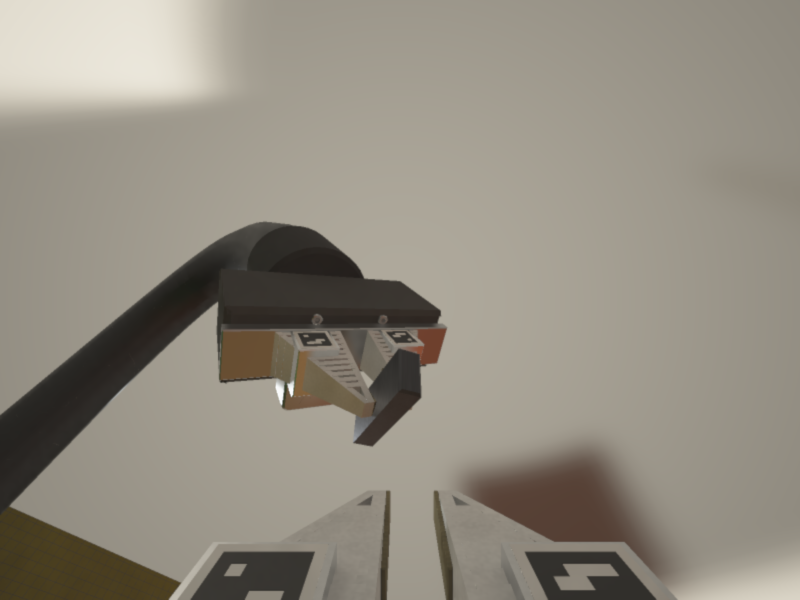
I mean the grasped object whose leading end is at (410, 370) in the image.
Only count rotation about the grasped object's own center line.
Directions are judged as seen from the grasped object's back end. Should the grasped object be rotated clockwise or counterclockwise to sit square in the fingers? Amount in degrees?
clockwise, 20°
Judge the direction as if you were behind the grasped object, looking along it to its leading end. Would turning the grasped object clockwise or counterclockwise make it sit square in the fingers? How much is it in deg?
clockwise, 20°
